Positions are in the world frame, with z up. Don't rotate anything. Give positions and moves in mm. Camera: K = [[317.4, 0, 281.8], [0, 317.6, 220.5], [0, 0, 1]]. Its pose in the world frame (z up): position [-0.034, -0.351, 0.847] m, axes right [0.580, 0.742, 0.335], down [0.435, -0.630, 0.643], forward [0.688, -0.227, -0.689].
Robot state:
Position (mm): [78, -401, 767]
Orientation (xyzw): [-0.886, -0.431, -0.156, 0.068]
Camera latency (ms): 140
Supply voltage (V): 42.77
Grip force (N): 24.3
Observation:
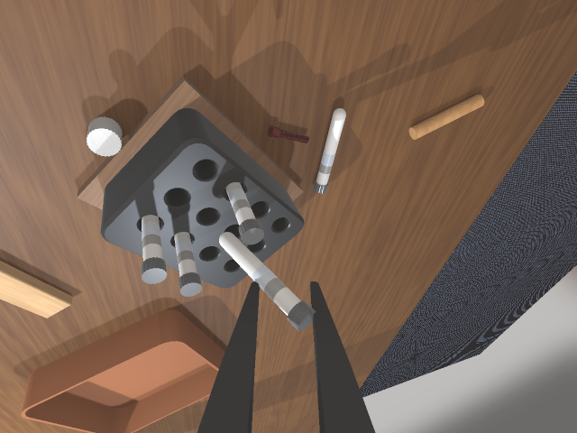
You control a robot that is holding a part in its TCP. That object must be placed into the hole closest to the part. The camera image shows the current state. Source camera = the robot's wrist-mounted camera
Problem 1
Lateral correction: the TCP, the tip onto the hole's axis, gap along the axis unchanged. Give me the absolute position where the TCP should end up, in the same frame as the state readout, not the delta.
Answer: [75, -405, 767]

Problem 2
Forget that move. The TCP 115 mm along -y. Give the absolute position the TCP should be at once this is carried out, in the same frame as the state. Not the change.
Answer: [78, -516, 767]
